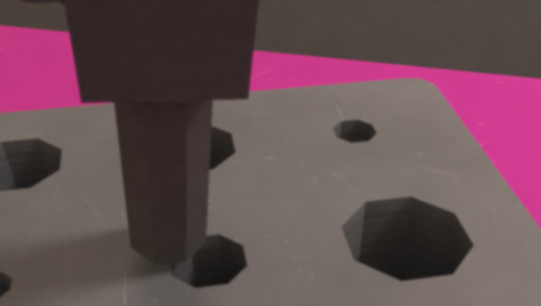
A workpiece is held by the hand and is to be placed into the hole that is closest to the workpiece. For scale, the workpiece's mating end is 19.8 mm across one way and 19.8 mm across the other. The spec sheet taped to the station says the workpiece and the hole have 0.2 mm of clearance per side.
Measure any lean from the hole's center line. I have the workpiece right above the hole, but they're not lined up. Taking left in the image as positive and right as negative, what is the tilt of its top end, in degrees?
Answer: -4°
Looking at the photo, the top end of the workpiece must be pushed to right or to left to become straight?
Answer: left
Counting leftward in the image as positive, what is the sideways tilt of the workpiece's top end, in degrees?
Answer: -4°
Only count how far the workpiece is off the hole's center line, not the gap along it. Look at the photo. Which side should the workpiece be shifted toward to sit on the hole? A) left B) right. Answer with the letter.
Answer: B
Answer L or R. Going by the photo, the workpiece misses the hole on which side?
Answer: L
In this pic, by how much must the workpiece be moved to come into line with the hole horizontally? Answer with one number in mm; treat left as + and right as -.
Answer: -9.8 mm
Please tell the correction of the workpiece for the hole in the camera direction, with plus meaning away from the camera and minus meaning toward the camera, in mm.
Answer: -6.8 mm
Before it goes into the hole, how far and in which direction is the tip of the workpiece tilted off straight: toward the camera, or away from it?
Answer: 14° away from the camera
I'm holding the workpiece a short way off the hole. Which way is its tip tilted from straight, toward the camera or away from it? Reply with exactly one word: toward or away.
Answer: away
